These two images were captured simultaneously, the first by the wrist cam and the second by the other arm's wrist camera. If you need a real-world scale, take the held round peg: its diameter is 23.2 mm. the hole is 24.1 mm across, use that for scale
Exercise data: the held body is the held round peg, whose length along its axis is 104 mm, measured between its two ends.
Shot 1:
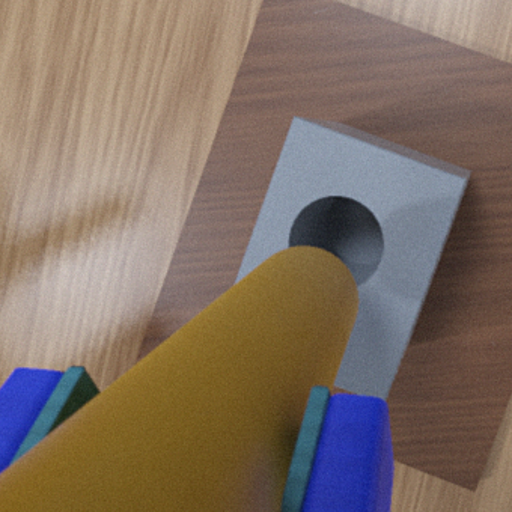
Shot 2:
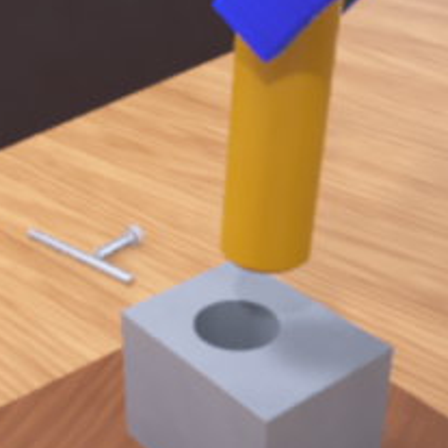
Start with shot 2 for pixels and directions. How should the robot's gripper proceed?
Swing the held round peg's back end 3° left and 5° towards the camera, pivoting on its leading end. Shift the held round peg 0.007 m left and 0.004 m away from the camera. Then slide it straight in.
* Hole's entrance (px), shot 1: (336,243)
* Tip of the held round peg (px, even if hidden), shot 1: (304,299)
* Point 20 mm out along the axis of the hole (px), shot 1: (314,258)
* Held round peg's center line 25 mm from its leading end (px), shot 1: (278,335)
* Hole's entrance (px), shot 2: (236,324)
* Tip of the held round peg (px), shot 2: (263,256)
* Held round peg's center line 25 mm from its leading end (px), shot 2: (273,166)
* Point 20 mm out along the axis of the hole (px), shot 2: (237,263)
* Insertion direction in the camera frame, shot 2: [0.07, 0.85, 0.52]
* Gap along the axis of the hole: 0.025 m
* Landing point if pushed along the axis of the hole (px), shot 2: (260,334)
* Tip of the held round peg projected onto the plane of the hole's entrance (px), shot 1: (333,275)

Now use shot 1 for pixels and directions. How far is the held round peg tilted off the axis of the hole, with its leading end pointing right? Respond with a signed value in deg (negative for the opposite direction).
-6

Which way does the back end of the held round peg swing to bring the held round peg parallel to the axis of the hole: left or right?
Left
